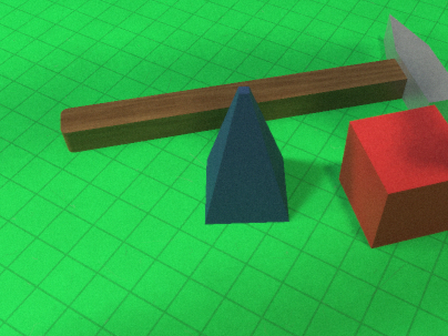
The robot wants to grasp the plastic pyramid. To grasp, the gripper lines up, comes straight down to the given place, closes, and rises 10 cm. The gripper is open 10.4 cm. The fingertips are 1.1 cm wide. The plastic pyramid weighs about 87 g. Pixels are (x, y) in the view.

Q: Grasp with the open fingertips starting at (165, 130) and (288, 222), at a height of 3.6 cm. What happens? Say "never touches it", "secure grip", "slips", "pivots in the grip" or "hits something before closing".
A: slips
